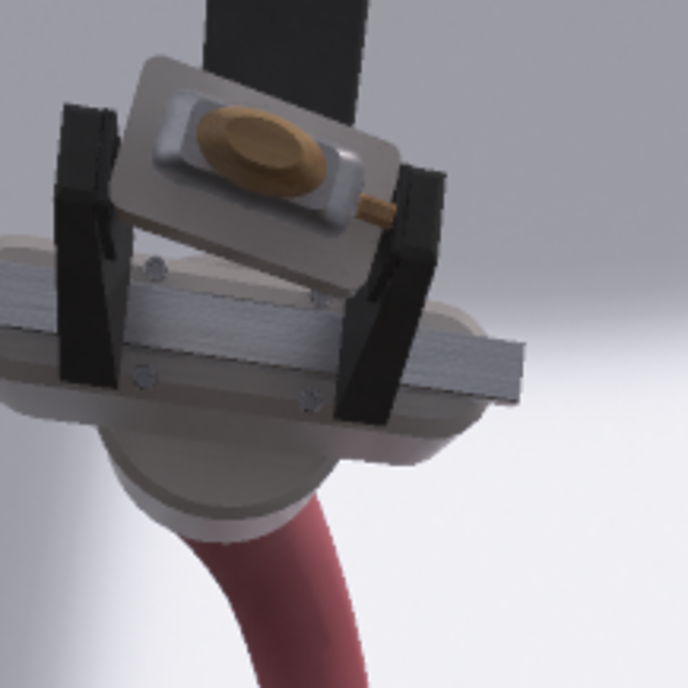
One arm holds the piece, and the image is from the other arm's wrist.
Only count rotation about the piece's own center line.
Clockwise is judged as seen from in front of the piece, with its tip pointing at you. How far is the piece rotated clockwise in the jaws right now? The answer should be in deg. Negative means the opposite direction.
10

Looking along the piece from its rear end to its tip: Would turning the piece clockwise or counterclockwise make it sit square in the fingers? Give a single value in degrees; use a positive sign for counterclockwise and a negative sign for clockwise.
-10

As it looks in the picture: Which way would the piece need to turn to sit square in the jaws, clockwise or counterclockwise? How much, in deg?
10 degrees counterclockwise

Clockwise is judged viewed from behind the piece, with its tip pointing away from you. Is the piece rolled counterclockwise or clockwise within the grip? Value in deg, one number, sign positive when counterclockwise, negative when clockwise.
10
